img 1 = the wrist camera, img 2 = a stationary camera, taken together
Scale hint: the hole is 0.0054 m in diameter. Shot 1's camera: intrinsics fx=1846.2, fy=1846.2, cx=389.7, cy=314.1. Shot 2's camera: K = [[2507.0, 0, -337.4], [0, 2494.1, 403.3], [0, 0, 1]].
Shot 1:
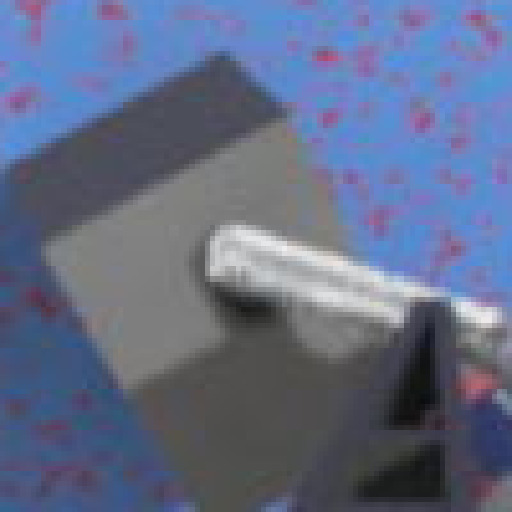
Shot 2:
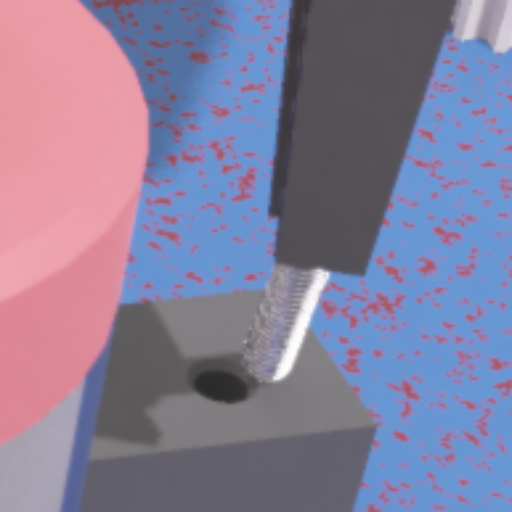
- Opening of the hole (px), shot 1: (257, 291)
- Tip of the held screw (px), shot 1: (228, 254)
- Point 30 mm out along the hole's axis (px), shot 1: (357, 429)
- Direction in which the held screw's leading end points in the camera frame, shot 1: [-0.71, -0.24, 0.66]
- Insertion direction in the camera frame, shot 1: [-0.30, -0.33, 0.90]
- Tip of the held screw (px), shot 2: (265, 361)
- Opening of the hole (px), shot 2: (222, 380)
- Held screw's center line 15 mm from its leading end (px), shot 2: (290, 296)
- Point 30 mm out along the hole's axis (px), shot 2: (281, 126)
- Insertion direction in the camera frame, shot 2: [-0.04, 0.77, 0.63]
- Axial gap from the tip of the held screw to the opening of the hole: 0.12 cm
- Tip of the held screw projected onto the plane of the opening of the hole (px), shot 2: (262, 370)
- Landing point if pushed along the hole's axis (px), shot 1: (225, 250)

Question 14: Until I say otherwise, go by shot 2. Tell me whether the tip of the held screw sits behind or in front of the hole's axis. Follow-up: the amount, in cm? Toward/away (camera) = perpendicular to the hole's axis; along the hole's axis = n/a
0.30 cm behind

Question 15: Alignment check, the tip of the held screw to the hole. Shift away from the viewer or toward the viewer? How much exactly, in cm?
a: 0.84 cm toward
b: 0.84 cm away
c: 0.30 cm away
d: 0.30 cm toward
d

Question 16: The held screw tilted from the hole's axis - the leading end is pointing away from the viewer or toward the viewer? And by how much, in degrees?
28° away

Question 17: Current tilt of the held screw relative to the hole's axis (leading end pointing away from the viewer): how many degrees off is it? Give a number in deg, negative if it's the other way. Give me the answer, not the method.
28
